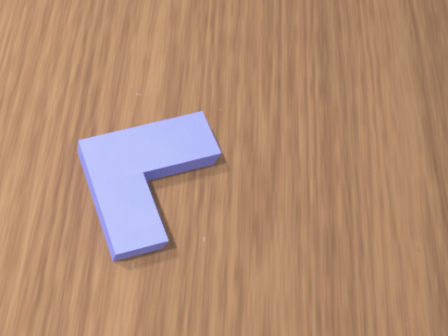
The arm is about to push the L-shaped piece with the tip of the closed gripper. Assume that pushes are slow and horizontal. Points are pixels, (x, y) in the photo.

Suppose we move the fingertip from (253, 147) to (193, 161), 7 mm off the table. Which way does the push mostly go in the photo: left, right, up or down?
left

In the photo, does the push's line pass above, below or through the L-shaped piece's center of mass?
Through it

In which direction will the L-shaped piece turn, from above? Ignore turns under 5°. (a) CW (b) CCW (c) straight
c
